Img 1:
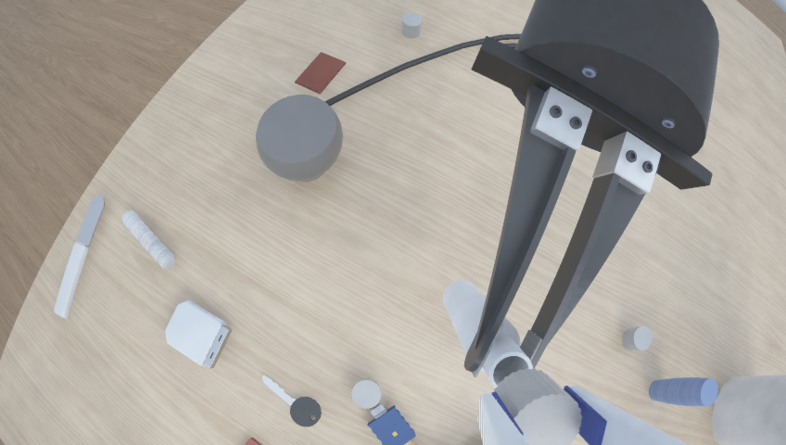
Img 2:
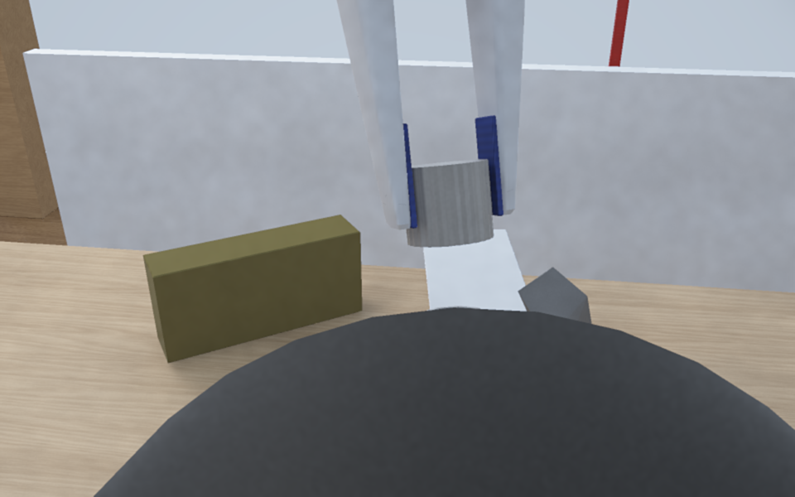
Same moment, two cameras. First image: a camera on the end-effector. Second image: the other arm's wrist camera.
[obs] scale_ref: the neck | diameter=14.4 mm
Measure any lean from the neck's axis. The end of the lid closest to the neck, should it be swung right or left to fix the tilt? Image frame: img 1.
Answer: It should be swung right.

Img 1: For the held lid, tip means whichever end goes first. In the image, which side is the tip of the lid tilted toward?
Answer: Left

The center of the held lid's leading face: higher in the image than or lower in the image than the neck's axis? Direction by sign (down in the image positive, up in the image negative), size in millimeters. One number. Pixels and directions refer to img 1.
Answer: 2

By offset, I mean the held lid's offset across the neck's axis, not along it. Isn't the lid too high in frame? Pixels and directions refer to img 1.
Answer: No

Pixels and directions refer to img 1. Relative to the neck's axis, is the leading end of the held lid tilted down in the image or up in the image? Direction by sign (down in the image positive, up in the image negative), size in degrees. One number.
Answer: 0
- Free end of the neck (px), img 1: [511, 373]
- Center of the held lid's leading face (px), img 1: [523, 400]
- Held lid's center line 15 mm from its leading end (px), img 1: [542, 425]
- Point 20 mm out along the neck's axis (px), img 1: [529, 400]
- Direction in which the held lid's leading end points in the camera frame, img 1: [-0.03, -0.01, 1.00]
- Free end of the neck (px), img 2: [454, 312]
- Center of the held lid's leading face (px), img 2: [450, 239]
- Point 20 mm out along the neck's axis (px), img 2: [450, 224]
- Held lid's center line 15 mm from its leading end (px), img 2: [444, 173]
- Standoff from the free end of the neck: 16 mm
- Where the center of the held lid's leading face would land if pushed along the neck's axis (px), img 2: [453, 310]
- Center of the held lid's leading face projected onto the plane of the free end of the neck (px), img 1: [509, 378]

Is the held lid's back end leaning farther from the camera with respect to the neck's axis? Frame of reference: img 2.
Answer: No

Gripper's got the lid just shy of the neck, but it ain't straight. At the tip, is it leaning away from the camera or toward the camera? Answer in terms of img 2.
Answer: Away
